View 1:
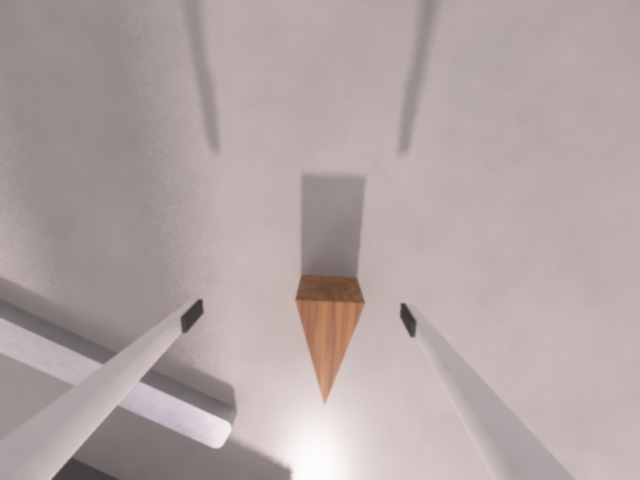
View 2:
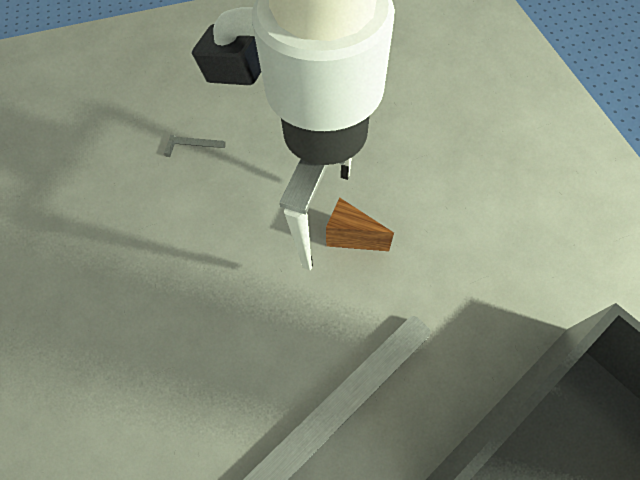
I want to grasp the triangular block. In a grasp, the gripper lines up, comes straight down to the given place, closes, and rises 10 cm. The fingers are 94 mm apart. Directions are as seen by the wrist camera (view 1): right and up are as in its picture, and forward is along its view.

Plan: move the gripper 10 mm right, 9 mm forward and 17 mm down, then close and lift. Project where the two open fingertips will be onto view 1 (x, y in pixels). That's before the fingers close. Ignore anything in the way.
(230, 336) and (416, 339)

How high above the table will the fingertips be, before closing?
44 mm

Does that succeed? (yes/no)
no
